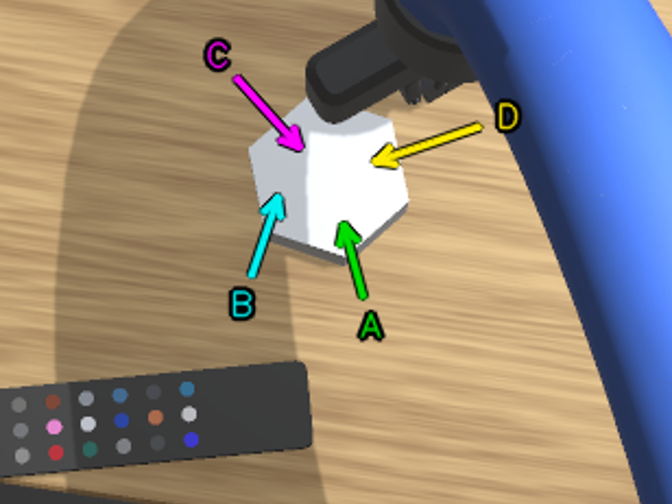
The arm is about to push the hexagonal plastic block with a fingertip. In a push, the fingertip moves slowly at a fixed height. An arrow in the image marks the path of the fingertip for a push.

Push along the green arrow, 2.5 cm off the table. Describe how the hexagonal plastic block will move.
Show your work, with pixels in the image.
The push goes from (363, 296) to (343, 225).
In the image, it goes mostly up.
The center of mass is at (328, 180).
The push's line passes through the center of mass.
Pushing up, through the center of mass, slides it with almost no turn.
Answer: It slides along with almost no turn.
